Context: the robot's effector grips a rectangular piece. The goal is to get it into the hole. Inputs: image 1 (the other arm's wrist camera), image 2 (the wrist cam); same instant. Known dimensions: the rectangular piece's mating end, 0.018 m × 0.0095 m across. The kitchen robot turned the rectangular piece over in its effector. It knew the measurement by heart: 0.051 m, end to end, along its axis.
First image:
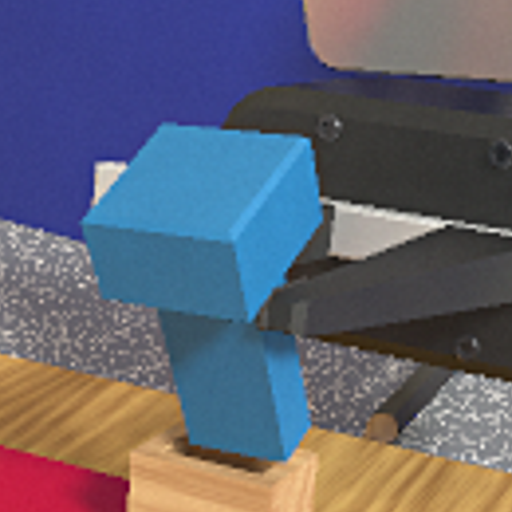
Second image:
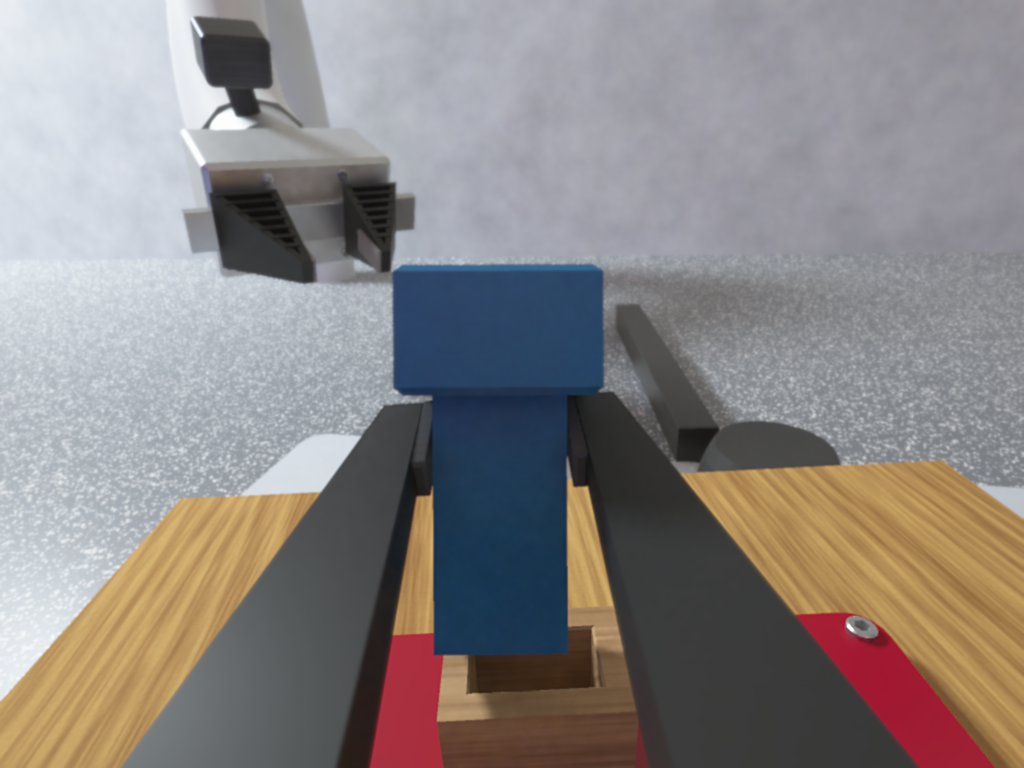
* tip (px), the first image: [250, 434]
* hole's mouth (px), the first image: [224, 452]
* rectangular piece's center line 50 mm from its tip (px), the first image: [195, 178]
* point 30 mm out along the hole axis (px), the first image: [236, 279]
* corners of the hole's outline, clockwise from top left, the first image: [163, 449], [191, 432], [286, 455], [259, 474]
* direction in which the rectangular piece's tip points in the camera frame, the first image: [0.24, 0.66, 0.72]
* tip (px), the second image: [501, 638]
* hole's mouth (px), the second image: [533, 657]
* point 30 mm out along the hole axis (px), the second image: [526, 483]
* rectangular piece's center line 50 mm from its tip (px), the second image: [499, 286]
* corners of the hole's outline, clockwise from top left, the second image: [472, 633], [591, 627], [602, 684], [469, 691]
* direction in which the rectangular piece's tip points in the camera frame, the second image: [0.01, 1.00, 0.00]
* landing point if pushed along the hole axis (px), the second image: [502, 659]
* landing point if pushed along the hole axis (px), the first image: [248, 458]

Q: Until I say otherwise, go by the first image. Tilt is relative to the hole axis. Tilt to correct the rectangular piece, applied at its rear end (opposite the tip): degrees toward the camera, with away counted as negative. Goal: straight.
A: -20°

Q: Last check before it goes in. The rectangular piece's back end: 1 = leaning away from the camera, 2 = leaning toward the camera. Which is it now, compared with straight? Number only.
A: 2

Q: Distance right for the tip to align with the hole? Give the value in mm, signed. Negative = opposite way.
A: -4.1

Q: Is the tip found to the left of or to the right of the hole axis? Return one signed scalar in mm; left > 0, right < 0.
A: -4.1

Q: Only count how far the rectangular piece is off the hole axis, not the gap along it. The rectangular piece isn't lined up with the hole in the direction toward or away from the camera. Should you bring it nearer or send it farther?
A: Farther

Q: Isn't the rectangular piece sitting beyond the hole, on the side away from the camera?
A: No

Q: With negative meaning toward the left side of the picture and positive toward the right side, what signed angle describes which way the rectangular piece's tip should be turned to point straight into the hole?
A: -13°

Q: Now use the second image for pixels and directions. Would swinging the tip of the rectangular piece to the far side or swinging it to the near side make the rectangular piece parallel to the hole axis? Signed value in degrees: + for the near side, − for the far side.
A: -24

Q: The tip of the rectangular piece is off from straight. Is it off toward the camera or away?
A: toward
